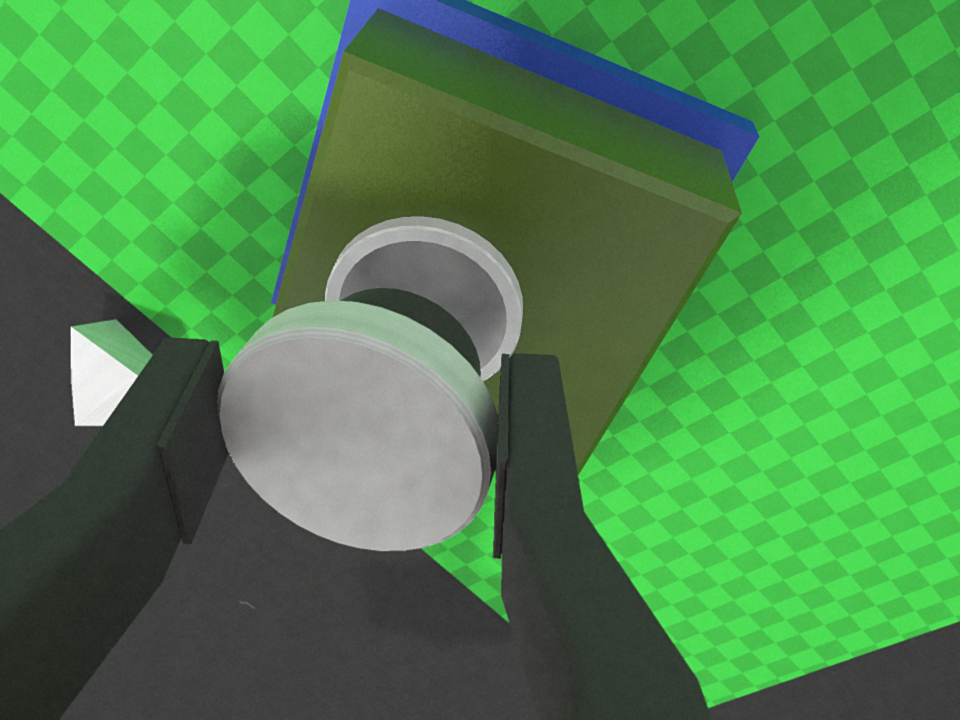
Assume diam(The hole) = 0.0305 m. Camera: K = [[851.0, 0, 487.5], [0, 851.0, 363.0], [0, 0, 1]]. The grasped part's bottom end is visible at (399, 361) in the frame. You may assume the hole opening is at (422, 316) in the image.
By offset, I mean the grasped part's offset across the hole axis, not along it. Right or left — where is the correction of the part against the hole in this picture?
Right
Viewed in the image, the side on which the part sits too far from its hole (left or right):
Left
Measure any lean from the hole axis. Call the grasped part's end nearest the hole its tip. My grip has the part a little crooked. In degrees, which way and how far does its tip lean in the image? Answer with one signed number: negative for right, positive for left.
-8°
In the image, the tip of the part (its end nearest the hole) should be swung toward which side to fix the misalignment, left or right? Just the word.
left
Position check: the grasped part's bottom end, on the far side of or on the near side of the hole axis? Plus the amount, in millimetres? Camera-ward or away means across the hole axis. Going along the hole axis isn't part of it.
Near side, 0.5 mm
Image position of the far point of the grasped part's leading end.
(382, 420)
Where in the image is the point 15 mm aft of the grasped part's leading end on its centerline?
(368, 417)
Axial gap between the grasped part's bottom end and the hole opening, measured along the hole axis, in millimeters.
15.2 mm
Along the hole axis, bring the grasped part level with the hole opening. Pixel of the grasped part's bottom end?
(414, 311)
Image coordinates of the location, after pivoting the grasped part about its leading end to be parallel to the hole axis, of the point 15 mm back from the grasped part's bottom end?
(381, 419)
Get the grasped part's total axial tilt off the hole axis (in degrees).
8 degrees
